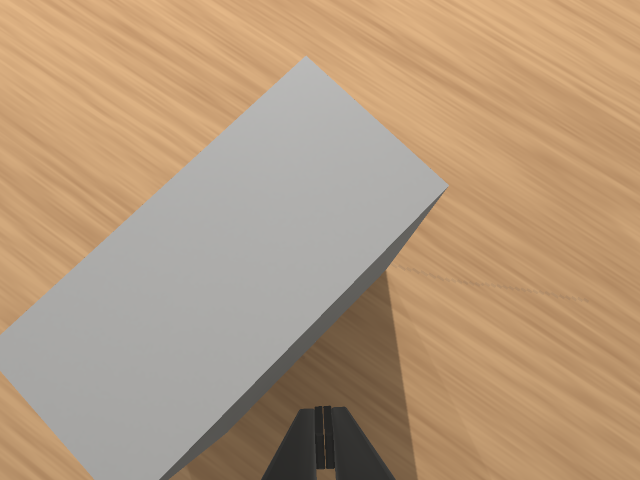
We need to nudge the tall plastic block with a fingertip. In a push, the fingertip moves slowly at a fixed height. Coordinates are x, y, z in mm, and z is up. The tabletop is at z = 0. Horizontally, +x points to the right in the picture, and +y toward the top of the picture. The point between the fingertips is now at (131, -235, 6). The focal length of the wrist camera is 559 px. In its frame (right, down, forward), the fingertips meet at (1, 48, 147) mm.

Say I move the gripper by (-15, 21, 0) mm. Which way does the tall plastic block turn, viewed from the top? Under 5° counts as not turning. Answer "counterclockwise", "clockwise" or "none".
clockwise
